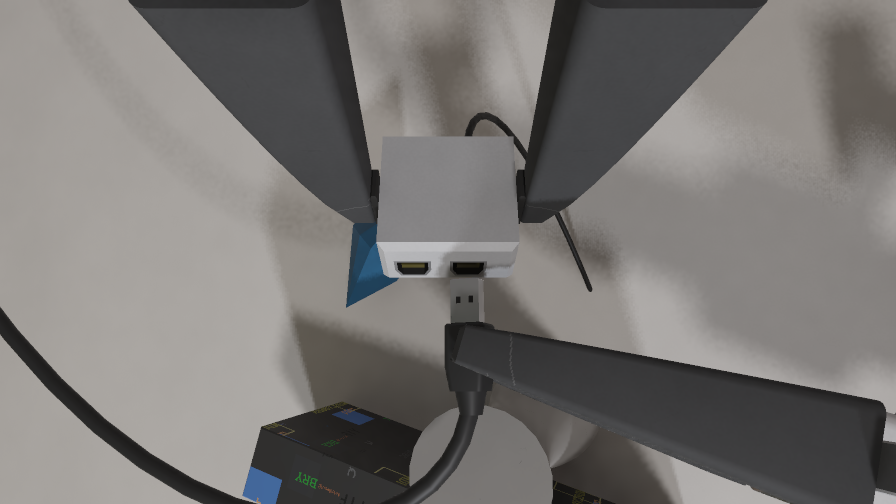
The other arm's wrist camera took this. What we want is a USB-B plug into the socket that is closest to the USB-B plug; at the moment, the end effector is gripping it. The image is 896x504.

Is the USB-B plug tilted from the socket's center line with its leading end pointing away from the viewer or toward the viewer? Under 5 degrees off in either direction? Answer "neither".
Toward
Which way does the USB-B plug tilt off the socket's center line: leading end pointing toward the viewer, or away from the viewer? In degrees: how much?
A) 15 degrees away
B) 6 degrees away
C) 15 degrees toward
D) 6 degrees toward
C
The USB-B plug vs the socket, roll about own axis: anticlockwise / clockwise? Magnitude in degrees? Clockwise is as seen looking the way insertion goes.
22 degrees anticlockwise
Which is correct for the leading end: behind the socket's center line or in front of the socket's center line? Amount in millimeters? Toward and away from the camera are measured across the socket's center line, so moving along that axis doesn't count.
4 mm in front
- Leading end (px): (468, 280)
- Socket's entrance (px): (468, 268)
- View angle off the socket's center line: 65 degrees
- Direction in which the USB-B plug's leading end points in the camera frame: [-0.01, -0.98, 0.20]
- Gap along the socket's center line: 5 mm
